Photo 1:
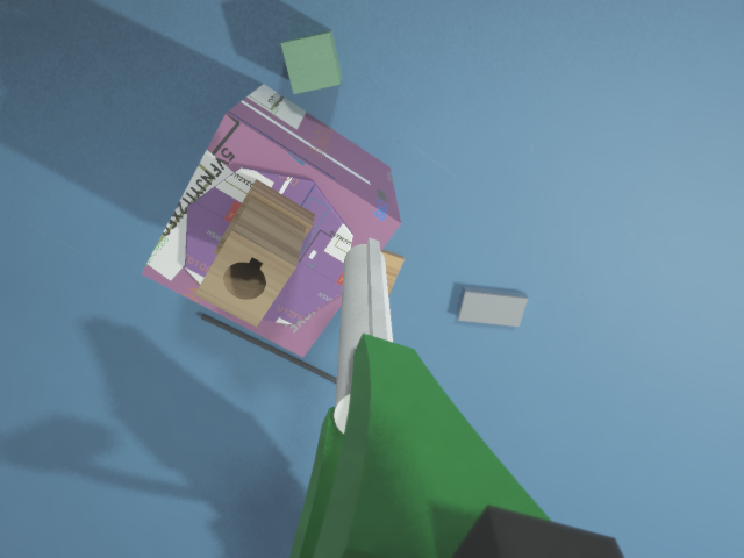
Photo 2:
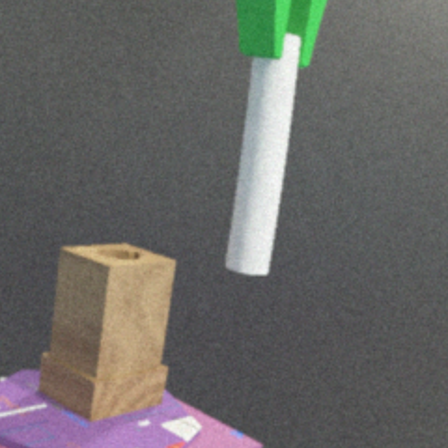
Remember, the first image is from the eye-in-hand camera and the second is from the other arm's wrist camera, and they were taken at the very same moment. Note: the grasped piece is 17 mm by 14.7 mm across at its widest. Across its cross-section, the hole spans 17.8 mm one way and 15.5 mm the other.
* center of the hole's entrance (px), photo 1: (244, 281)
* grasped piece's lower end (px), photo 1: (364, 262)
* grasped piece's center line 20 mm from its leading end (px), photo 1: (364, 289)
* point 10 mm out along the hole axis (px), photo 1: (239, 294)
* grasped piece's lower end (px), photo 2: (246, 269)
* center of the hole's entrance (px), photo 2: (118, 254)
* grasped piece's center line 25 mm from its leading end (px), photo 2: (257, 197)
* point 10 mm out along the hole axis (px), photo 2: (121, 225)
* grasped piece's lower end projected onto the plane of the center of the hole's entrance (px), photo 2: (245, 272)
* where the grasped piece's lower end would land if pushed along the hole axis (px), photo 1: (364, 261)
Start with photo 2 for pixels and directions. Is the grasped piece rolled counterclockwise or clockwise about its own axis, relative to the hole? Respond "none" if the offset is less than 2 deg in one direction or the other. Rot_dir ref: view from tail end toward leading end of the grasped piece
counterclockwise
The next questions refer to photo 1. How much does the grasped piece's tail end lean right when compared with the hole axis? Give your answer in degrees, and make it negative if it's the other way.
0
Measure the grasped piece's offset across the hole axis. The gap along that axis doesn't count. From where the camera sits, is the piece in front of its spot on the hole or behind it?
in front
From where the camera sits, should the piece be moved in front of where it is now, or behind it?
behind
